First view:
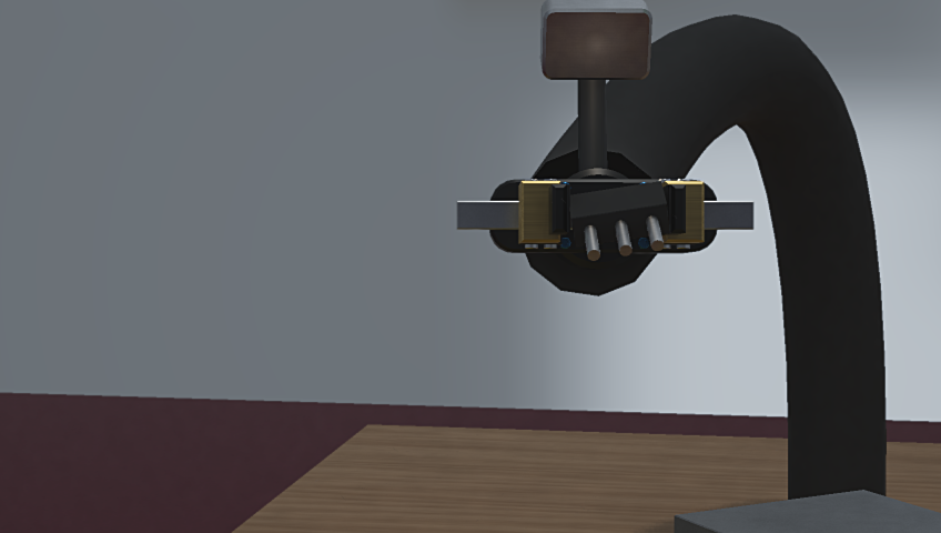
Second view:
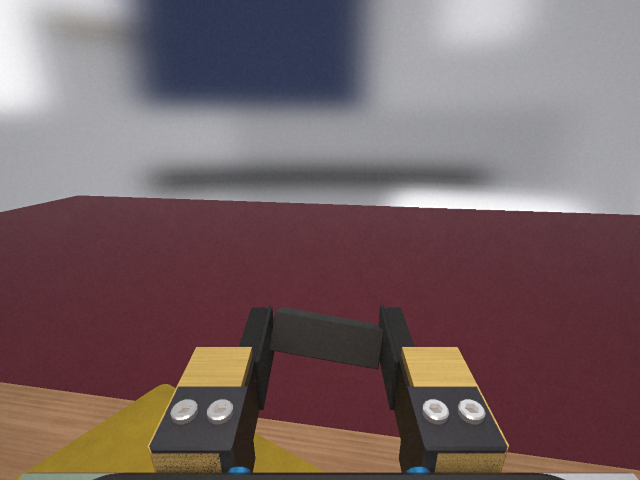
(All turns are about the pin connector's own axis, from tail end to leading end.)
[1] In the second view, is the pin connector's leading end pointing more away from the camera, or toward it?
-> away

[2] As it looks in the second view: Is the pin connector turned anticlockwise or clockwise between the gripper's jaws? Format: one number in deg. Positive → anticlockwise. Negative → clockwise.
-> -9.9

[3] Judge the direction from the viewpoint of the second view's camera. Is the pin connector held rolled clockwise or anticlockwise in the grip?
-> clockwise

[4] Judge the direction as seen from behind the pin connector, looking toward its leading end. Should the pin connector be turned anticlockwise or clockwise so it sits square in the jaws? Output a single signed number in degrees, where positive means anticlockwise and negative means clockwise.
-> 9.9

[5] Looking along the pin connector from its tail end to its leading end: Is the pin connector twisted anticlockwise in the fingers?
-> no
